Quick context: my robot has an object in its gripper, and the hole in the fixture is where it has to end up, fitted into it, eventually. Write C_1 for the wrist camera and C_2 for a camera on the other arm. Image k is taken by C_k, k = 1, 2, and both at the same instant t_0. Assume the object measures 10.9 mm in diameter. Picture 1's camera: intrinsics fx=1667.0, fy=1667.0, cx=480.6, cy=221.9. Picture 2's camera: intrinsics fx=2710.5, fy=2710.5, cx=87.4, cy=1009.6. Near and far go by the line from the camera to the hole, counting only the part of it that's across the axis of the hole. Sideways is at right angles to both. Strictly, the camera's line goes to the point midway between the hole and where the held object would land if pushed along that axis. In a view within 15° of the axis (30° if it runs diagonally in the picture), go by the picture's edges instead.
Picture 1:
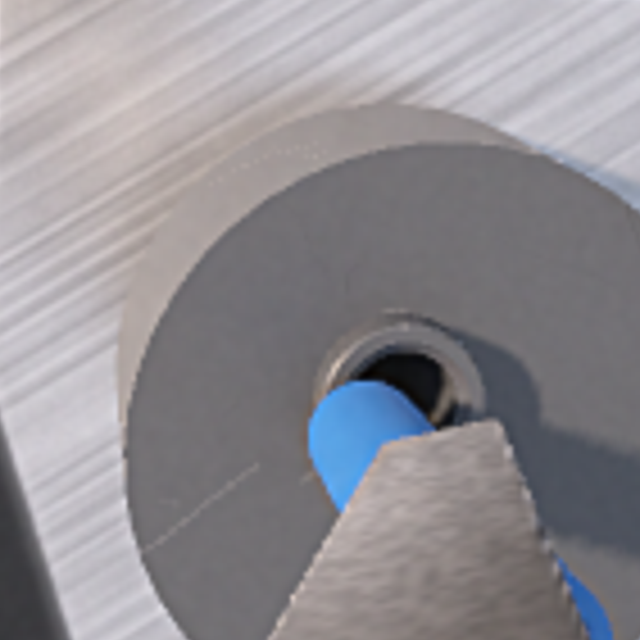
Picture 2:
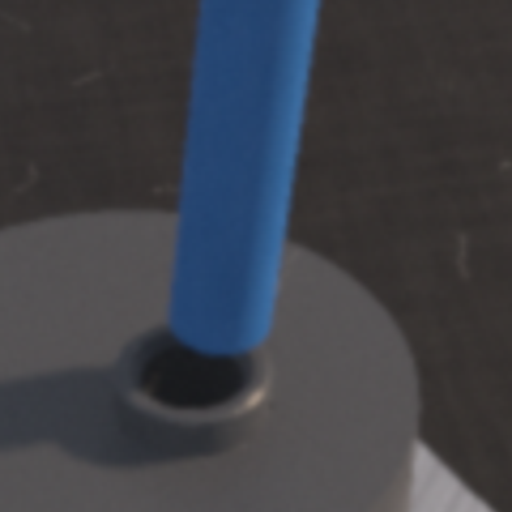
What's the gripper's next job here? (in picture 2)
Swing the object's tail end 5° to the left and 4° away from the viewer, pivoting on its tip. Shift the object 2.8 mm to the left and 4.1 mm toward the viewer. Then guide it straight in.
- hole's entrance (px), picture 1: (405, 408)
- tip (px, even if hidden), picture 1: (362, 433)
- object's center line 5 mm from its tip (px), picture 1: (369, 444)
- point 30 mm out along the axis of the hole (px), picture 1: (474, 514)
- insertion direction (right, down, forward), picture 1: [-0.23, -0.18, 0.96]
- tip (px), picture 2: (218, 327)
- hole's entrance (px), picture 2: (191, 368)
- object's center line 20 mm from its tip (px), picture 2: (237, 176)
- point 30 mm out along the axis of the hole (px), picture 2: (192, 123)
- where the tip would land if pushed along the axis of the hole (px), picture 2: (217, 343)
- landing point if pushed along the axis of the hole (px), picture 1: (358, 427)
